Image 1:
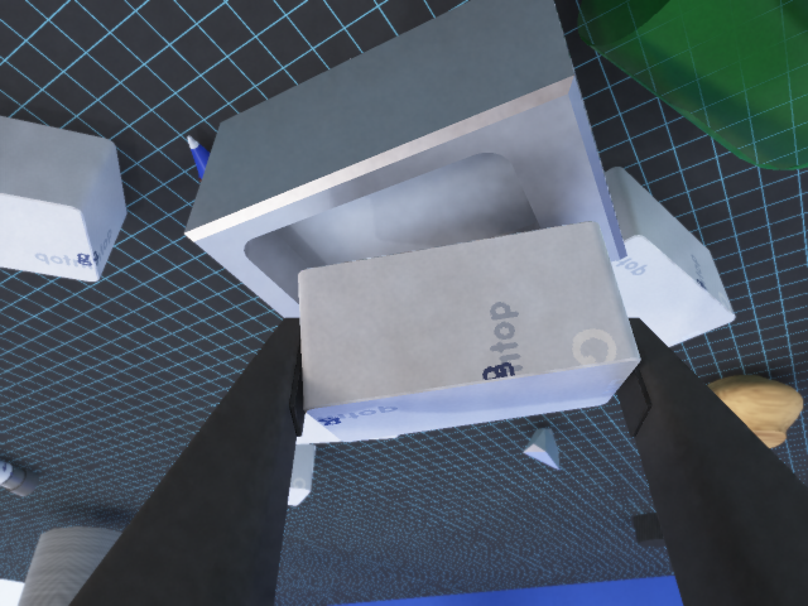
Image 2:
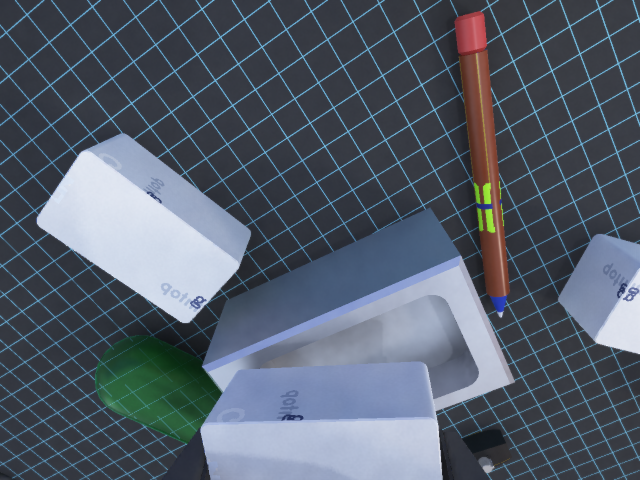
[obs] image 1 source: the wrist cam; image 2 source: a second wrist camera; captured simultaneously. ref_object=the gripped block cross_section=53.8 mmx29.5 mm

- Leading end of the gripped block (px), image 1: (449, 281)
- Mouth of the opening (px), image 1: (397, 254)
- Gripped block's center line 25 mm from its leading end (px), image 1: (470, 405)
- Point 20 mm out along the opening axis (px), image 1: (394, 332)
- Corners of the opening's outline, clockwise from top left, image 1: (233, 245), (502, 144), (556, 263), (326, 328)
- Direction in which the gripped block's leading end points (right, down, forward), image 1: [-0.12, -0.90, 0.42]
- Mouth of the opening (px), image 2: (368, 374)
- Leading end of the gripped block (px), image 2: (333, 413)
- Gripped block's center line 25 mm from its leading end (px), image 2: (321, 477)
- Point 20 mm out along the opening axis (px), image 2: (375, 426)
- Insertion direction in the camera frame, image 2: [0.01, -0.40, 0.91]
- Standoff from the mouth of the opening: 10.7 mm
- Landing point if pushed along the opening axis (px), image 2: (332, 386)
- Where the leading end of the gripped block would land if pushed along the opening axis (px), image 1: (448, 240)
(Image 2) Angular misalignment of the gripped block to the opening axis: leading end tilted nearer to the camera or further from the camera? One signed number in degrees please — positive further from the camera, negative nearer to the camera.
12
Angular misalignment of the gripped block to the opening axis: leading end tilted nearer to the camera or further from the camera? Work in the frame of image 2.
Further
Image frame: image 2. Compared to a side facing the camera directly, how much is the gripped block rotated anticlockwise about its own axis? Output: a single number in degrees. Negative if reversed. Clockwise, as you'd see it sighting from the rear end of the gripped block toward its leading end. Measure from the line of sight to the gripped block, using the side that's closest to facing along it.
16
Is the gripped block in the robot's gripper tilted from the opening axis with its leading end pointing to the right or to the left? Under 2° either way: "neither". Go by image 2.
Right
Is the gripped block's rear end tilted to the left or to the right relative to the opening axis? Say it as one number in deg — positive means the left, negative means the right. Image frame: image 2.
7
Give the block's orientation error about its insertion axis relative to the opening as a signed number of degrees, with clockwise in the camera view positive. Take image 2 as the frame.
19°
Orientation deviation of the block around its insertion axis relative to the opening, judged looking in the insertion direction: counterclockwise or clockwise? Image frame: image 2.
clockwise
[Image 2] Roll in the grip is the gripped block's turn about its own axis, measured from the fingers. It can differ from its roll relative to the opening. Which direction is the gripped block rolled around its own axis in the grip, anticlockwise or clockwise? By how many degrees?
Anticlockwise, 7°
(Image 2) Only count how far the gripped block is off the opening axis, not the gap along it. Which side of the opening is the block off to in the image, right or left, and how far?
Left, 11.1 mm
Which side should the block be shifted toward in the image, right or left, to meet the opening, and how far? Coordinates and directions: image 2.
Right, 11.1 mm
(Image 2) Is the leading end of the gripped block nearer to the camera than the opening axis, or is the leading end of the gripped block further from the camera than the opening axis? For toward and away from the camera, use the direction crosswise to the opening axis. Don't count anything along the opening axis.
Further
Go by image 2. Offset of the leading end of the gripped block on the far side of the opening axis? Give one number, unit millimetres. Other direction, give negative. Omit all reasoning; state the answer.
3.6
